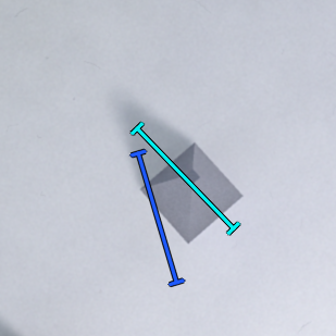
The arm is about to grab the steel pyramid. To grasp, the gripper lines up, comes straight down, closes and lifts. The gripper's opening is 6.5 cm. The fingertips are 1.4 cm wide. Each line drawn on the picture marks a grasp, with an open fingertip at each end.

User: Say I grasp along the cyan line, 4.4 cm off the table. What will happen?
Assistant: The fingers miss it, and close on air.
